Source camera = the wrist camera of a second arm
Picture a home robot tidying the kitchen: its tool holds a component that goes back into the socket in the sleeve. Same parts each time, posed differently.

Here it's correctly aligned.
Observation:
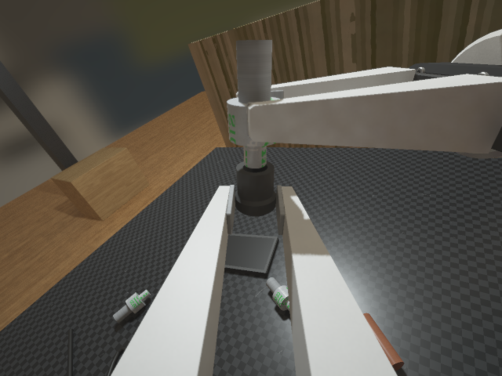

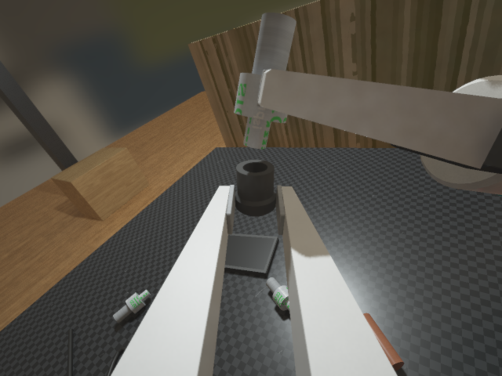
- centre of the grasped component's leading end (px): [254, 146]
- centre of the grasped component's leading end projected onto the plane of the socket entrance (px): [254, 167]
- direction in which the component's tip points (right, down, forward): [-0.19, 0.93, 0.33]

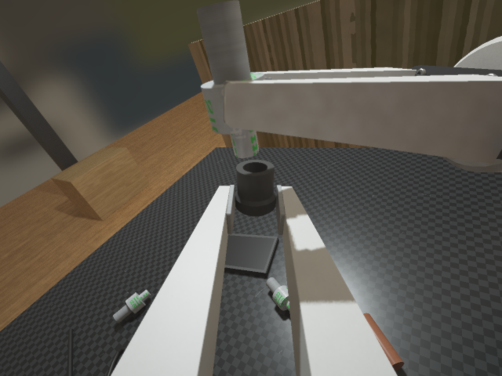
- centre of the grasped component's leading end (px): [246, 152]
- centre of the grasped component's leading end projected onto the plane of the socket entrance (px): [247, 177]
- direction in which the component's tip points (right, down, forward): [0.17, 0.83, 0.53]

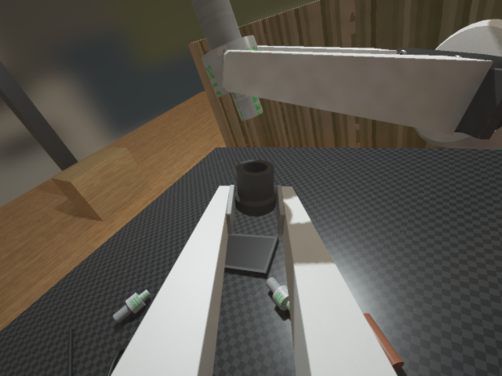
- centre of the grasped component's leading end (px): [252, 116]
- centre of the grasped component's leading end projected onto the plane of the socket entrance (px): [252, 163]
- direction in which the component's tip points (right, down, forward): [0.35, 0.86, 0.38]

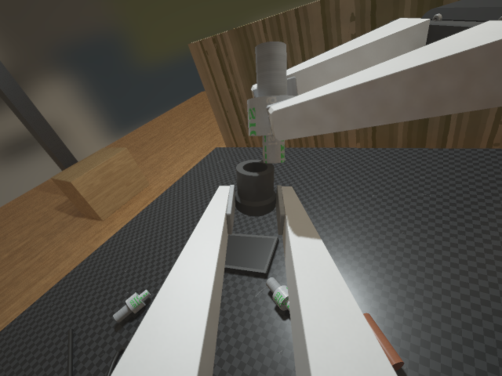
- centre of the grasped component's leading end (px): [274, 161]
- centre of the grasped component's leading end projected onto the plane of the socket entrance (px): [273, 165]
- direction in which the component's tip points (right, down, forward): [0.05, 0.97, 0.22]

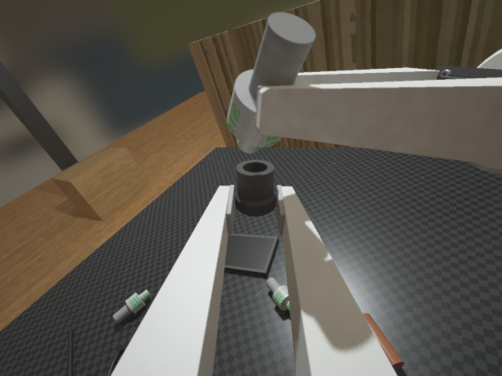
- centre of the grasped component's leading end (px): [248, 144]
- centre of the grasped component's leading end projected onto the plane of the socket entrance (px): [248, 170]
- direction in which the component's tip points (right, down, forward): [-0.24, 0.47, 0.85]
